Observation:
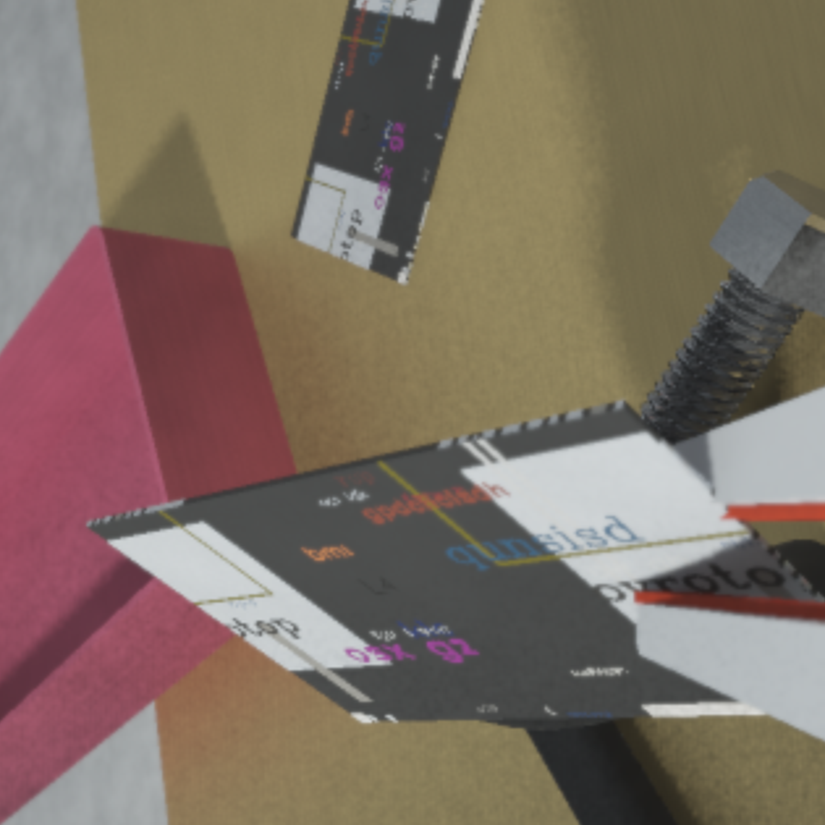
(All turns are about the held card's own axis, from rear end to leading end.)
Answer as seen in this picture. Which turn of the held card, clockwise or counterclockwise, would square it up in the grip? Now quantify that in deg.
Counterclockwise, 30.5°
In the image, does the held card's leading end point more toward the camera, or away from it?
Away
